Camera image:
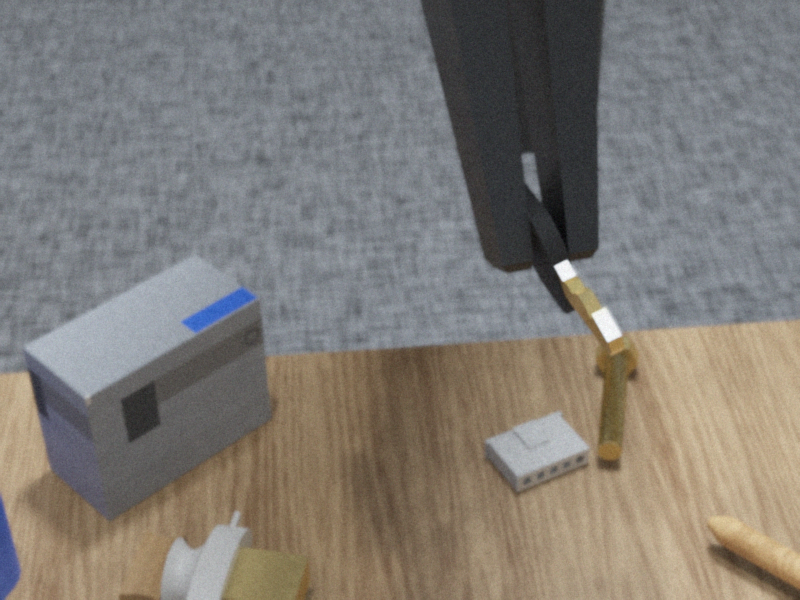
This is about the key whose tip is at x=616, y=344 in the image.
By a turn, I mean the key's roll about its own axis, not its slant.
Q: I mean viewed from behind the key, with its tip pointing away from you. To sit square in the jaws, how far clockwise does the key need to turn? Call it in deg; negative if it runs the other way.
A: -17

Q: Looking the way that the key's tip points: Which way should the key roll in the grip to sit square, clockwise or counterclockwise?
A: Counterclockwise
